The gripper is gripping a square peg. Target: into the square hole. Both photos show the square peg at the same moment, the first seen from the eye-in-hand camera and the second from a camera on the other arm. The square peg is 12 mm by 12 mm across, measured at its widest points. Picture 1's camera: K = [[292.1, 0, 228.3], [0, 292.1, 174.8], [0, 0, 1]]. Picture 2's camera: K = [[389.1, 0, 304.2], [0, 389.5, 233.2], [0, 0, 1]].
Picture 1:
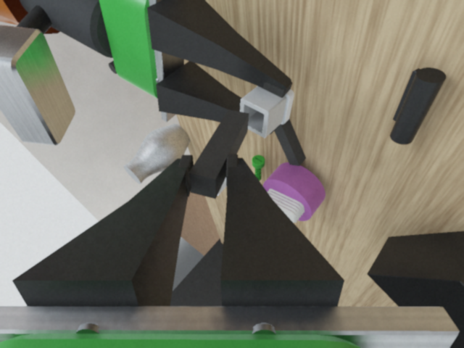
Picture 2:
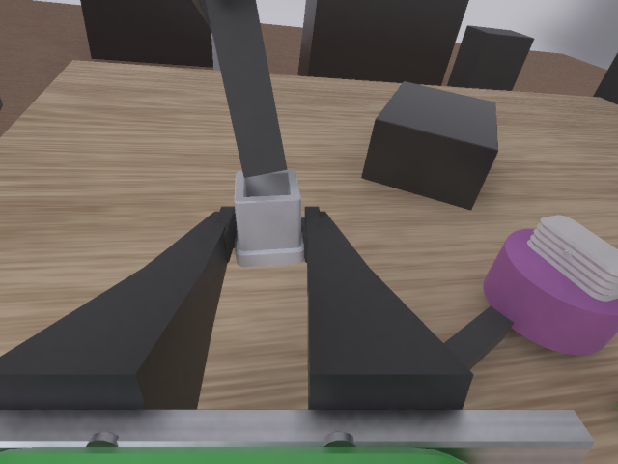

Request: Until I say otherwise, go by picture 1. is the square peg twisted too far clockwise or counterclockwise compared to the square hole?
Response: counterclockwise

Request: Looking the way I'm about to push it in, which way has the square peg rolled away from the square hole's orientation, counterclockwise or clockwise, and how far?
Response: Counterclockwise, 3°.

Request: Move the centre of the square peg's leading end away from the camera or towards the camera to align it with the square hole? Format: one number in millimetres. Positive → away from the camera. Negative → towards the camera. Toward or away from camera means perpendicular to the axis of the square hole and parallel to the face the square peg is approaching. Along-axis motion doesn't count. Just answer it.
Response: -3

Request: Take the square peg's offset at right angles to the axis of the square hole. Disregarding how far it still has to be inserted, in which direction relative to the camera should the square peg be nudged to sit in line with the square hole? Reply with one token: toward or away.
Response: toward

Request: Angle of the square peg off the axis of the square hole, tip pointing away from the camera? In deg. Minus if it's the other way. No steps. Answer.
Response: 19

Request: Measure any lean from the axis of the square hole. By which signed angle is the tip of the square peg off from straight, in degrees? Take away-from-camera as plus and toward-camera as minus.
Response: +19°

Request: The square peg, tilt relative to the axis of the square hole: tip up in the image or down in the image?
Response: up
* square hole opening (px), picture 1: (253, 119)
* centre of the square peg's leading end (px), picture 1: (238, 120)
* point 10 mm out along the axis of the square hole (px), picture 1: (242, 128)
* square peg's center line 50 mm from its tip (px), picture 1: (207, 177)
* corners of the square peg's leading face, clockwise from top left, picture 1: (228, 109), (249, 113), (247, 131), (227, 127)
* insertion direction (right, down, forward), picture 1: [0.63, -0.60, 0.49]
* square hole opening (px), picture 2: (266, 184)
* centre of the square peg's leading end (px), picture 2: (264, 171)
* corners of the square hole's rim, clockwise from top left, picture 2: (244, 174), (287, 172), (290, 194), (244, 196)
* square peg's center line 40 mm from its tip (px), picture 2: (233, 18)
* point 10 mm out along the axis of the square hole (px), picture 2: (265, 154)
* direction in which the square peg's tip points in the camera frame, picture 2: [0.17, 0.95, 0.27]
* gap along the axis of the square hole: 7 mm
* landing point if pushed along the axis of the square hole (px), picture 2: (266, 193)
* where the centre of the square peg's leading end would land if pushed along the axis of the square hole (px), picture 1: (245, 114)

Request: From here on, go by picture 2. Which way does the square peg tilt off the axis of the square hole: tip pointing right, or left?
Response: right
